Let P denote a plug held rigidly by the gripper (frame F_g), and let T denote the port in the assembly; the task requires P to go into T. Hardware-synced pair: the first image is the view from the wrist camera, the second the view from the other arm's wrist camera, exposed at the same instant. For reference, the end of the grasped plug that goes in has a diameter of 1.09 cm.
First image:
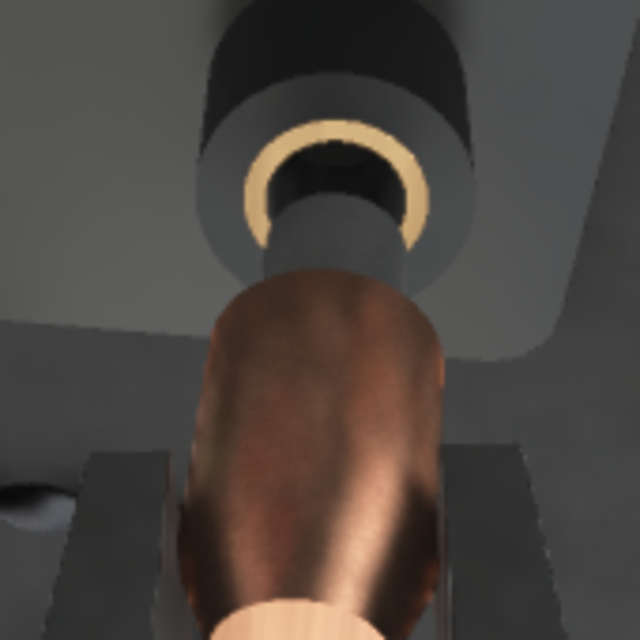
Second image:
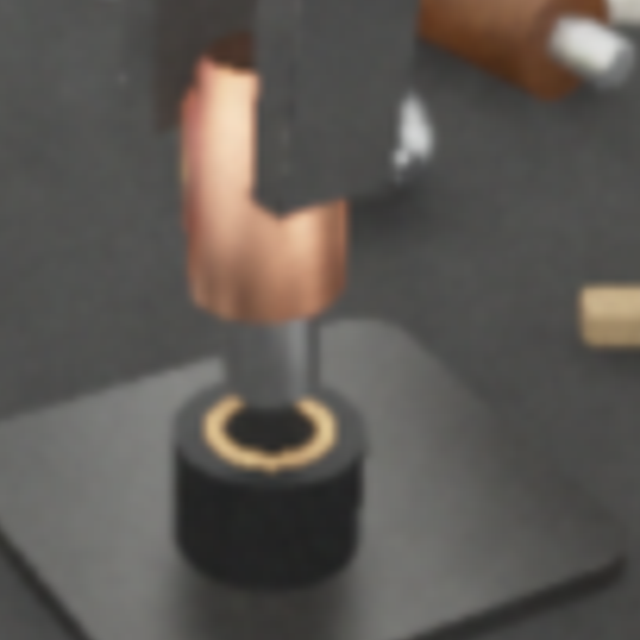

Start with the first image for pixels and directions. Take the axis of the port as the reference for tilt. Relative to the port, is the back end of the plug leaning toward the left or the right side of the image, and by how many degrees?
Toward the left side, 3 degrees
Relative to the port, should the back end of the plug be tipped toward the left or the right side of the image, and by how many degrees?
Toward the right side, 3 degrees
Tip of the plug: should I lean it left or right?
Left.
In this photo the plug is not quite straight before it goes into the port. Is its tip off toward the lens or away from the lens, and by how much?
Toward the lens, 2°
